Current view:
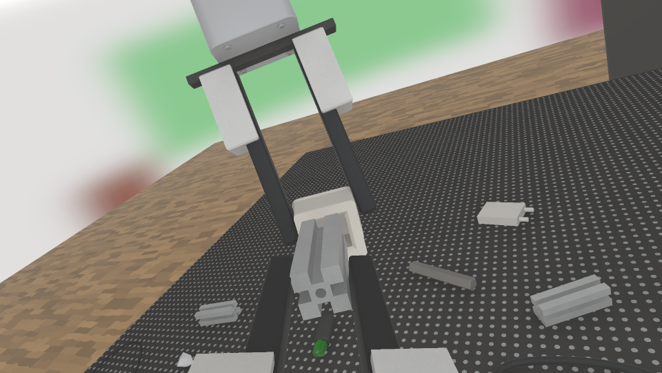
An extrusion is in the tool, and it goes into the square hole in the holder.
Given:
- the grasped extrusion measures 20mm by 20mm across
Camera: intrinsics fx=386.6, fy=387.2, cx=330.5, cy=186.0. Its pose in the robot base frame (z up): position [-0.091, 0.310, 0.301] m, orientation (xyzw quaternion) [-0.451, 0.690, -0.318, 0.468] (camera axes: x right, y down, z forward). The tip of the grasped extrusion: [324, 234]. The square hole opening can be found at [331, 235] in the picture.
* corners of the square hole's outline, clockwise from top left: [308, 224], [344, 214], [353, 247], [318, 256]
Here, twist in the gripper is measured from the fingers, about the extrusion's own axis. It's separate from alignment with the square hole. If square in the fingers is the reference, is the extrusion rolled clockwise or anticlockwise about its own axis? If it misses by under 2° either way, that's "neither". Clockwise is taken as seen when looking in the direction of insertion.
anticlockwise
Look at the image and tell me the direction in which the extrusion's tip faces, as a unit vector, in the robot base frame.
[0.98, -0.13, -0.12]
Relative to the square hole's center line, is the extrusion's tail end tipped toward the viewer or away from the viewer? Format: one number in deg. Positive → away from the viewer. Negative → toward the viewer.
-2.2
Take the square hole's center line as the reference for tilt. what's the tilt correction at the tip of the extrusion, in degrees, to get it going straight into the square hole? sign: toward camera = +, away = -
+2.2°
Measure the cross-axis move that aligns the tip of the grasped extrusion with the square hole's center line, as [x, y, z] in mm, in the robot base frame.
[-0.6, -1.7, -7.8]
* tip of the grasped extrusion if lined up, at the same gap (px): [332, 245]
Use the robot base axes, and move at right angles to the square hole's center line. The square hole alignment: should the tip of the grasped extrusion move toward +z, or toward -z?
-z
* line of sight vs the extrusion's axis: 22.4°
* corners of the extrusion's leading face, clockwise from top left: [301, 221], [337, 212], [347, 246], [311, 255]
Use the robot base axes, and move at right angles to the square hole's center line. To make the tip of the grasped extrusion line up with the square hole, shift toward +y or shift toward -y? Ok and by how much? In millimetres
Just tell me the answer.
-y, 2 mm
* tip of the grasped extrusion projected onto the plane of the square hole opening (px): [323, 225]
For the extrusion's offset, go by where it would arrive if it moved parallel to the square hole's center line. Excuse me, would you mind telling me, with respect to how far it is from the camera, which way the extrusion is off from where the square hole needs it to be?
Too near the camera
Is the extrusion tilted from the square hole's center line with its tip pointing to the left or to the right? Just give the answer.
right
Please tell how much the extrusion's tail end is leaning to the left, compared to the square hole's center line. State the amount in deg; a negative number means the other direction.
4.3
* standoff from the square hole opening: 12 mm
